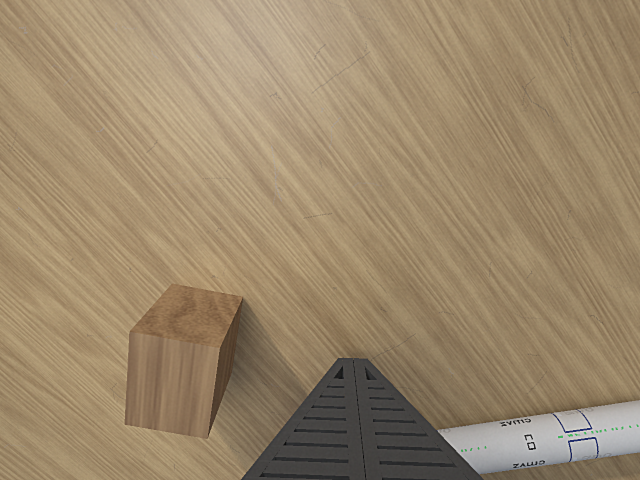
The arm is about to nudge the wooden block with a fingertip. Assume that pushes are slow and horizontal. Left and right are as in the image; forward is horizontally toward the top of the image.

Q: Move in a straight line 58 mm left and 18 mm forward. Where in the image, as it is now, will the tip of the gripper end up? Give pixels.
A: [178, 322]

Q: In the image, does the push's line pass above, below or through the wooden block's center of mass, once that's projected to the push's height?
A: Above it

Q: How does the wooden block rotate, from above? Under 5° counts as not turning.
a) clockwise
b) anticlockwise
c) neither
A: b
